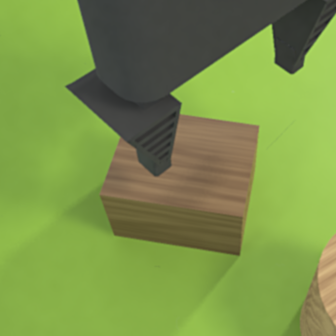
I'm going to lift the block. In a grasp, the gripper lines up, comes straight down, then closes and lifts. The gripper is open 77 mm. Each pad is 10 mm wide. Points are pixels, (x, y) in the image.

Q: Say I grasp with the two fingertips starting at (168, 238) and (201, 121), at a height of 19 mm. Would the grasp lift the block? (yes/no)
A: yes
